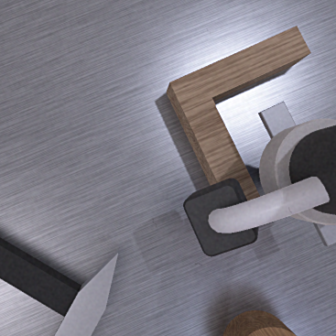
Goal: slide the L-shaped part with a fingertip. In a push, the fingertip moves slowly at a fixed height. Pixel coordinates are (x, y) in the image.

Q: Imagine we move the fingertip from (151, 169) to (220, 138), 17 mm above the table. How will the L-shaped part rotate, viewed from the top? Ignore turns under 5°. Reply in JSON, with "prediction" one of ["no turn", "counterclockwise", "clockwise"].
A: {"prediction": "counterclockwise"}
